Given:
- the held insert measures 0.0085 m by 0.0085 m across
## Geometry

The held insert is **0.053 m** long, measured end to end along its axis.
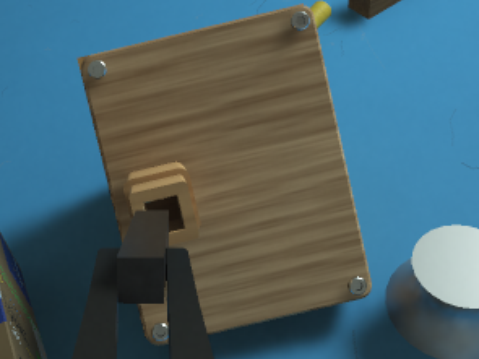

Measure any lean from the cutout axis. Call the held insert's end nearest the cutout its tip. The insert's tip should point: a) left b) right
a
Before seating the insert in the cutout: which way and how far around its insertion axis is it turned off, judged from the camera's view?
clockwise 13°
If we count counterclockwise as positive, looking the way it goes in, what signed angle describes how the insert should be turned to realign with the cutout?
13°
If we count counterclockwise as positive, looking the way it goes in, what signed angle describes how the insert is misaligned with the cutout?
-13°
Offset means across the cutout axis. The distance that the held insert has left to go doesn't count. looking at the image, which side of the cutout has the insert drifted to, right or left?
left
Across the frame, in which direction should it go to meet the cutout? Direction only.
right
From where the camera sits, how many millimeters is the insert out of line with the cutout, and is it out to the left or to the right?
3.6 mm, to the left
